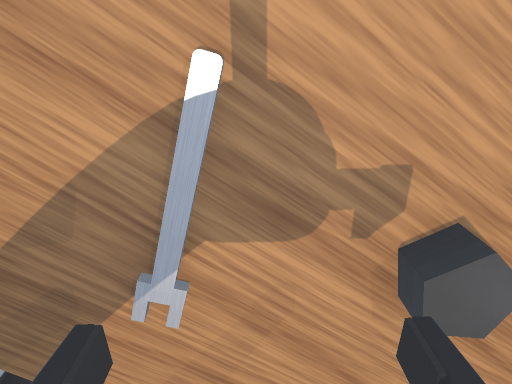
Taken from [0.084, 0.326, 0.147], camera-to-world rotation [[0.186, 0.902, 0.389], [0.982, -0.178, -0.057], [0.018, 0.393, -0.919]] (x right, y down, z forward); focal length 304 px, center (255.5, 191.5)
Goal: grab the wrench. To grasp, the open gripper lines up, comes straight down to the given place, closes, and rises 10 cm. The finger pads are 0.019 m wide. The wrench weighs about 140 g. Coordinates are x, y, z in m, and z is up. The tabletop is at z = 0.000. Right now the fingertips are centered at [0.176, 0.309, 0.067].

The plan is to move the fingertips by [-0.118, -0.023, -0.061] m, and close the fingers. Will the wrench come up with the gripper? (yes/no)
no

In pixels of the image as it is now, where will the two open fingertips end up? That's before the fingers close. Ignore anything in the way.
[8, 13] and [274, 10]

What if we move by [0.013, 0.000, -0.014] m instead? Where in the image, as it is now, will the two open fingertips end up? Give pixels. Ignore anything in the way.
[133, 337] and [385, 331]

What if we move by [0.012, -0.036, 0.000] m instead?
[29, 379] and [305, 372]

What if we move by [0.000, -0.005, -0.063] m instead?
[148, 248] and [339, 244]

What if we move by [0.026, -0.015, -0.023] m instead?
[120, 345] and [345, 339]

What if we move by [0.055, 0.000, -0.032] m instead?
[173, 365] and [372, 360]

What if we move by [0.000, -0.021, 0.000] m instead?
[54, 352] and [343, 345]

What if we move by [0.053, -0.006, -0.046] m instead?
[167, 342] and [352, 338]
